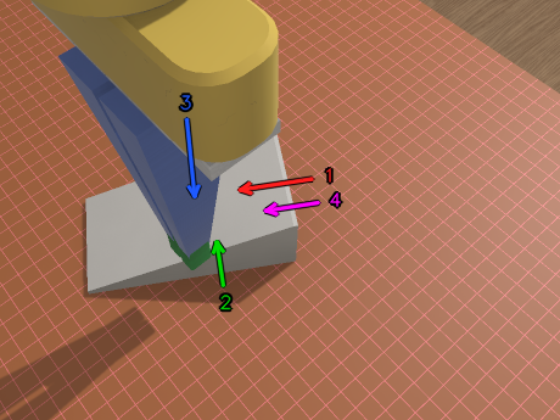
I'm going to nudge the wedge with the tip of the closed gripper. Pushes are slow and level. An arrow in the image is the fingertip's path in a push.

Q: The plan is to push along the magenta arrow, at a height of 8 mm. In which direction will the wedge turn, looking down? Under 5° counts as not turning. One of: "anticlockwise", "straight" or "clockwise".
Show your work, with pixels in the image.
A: The push goes from [318, 202] to [266, 210].
In the image, it goes mostly left.
The center of mass is at [213, 214]. Projected to the push's height, it's at [214, 218].
The push's line passes through the center of mass.
Pushing left, through the center of mass, slides it with almost no turn.
Answer: straight
